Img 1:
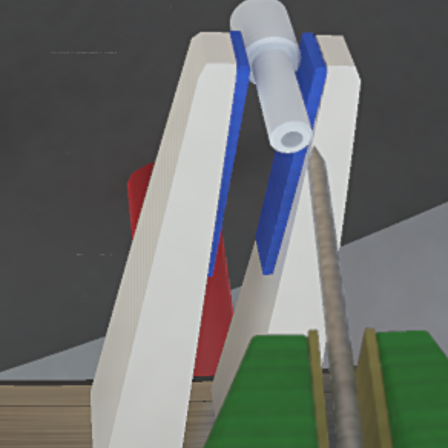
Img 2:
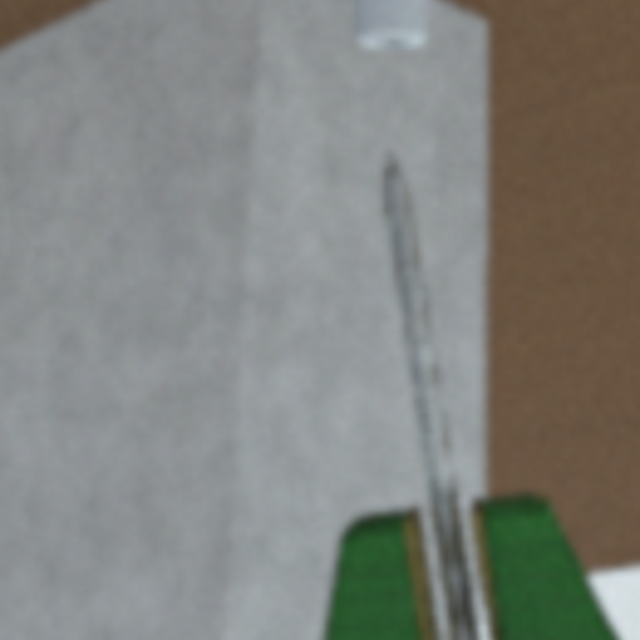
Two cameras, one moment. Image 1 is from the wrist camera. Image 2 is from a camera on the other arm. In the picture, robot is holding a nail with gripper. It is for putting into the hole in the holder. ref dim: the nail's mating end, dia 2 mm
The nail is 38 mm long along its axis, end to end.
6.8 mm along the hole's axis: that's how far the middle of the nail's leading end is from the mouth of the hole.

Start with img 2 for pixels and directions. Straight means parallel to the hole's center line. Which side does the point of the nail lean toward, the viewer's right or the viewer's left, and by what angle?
The viewer's left, 8°
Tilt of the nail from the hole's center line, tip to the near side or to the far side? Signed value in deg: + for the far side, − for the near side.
-5
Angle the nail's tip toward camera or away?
away
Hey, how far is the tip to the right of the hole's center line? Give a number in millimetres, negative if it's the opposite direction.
0
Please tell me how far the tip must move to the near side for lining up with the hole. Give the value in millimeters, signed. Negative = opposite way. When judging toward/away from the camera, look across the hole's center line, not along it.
6
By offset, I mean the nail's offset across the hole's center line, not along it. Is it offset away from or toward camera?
Away
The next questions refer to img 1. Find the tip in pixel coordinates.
(314, 146)
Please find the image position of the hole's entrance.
(292, 139)
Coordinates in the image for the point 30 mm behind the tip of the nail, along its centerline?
(343, 387)
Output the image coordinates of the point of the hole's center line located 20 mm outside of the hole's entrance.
(329, 279)
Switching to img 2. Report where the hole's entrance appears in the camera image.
(392, 43)
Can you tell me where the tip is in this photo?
(389, 150)
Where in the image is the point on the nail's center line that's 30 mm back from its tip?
(454, 569)
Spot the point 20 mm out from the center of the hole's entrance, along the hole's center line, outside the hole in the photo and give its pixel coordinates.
(396, 333)
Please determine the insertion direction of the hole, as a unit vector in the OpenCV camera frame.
[-0.01, -0.99, 0.15]
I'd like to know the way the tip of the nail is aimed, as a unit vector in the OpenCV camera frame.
[-0.15, -0.99, 0.06]
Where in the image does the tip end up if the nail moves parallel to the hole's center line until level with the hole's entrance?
(388, 56)
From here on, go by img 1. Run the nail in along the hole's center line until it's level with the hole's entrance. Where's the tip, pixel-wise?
(301, 103)
